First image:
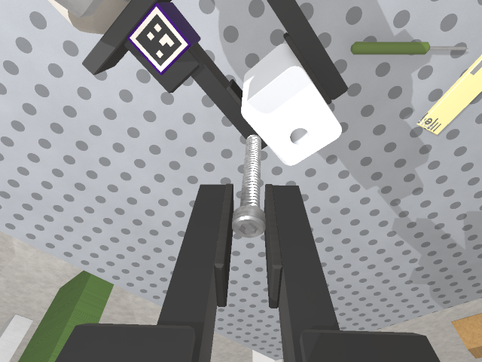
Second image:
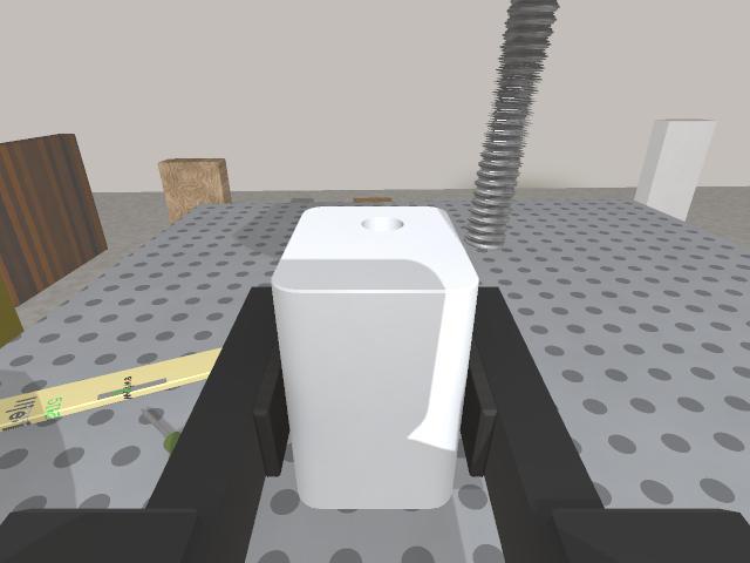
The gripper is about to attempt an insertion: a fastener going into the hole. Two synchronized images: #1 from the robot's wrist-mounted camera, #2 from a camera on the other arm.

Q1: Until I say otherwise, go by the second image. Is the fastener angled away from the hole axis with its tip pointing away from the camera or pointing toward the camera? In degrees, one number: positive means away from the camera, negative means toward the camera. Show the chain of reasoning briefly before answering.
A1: If it were straight, the fastener would be seen about 69° from end-on
It's seen about 73° from end-on
Its tail end leans 73 - 69 = 4° away from the camera, so its tip points toward the camera
Answer: -4
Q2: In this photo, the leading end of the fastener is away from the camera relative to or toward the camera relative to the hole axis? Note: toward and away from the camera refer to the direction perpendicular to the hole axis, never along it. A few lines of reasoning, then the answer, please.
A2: The second image: tip at (483, 243), hole at (382, 223)
The first image: tip at (253, 140), hole at (299, 136)
Let g be the gap along the axis, d the offset away from the second image's camera, and s the offset to the right in the second image
s ≈ 15.7 mm
In the second image it looks -2.8 mm out along the axis: 0.94 g + 0.33 d - 0.04 s = -2.8
In the first image it looks -4.0 mm out along the axis: 0.48 g + 0.86 d + 0.15 s = -4.0
Solving: g = 0.4 mm, d = -7.6 mm
Answer: Toward
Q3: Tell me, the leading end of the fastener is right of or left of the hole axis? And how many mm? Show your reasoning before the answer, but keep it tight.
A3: Tip at (483, 243), hole at (382, 223)
Gap along the axis ≈ 0.4 mm
Pushed straight in, it lands at (482, 246)
Its miss has a component of 101.1 px right
Scale that way ≈ 6.42 px/mm
Offset = 101.1 / 6.42 = 15.7 mm
Answer: 15.7 mm right
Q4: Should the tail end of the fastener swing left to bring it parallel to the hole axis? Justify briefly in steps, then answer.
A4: Tip at (483, 243)
20 mm back along its center line: (514, 94)
If it were straight, that would be at (502, 94)
The difference has a component of 14.1 px right
At about 8.2 px/mm, that's 14.1 / 8.2 = 1.7 mm
Its tail end leans asin(1.7 / 20) = 5° that way, so its tip points left
Answer: Yes
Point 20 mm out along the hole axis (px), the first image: (308, 165)
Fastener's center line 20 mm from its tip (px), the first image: (251, 174)
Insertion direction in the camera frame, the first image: [0.03, -0.60, 0.80]
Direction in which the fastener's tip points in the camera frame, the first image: [0.07, -0.67, 0.74]
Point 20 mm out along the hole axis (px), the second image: (383, 92)
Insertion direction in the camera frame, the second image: [0.00, 0.89, 0.46]
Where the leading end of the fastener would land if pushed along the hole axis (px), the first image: (253, 140)
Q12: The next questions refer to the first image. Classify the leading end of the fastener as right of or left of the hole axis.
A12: Left
